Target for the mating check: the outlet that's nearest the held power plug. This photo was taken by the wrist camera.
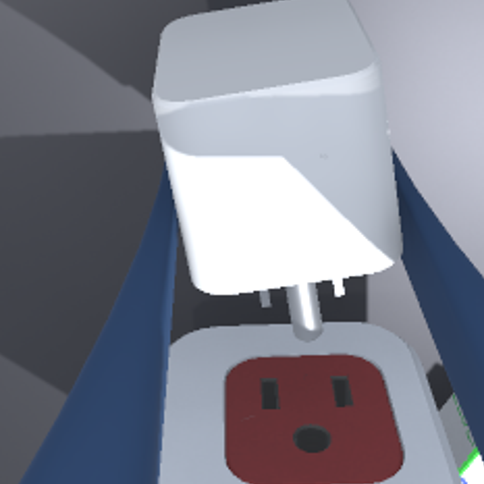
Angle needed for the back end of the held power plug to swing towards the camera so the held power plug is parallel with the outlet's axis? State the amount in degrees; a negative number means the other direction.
-4
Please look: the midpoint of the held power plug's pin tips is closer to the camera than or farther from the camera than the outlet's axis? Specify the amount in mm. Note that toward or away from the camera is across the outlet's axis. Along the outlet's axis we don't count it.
4 mm farther
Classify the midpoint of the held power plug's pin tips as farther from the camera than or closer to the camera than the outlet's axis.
Farther
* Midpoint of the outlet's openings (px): [308, 412]
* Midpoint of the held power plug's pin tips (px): [304, 310]
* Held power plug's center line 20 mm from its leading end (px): [287, 208]
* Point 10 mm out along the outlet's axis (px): [307, 363]
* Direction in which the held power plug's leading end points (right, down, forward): [0.17, 0.93, 0.32]
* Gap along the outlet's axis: 18 mm
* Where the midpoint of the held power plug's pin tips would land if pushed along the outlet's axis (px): [306, 397]
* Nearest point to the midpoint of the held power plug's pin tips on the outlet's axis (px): [306, 323]
